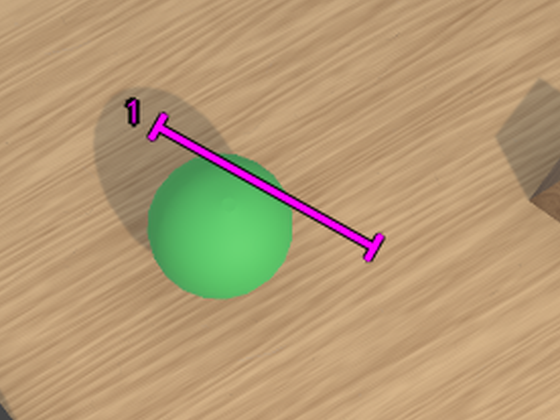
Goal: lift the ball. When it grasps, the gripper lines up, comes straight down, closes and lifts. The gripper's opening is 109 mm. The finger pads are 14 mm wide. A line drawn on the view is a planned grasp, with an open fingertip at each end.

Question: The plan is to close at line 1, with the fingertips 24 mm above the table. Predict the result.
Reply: A finger catches its edge, and pushes it aside.
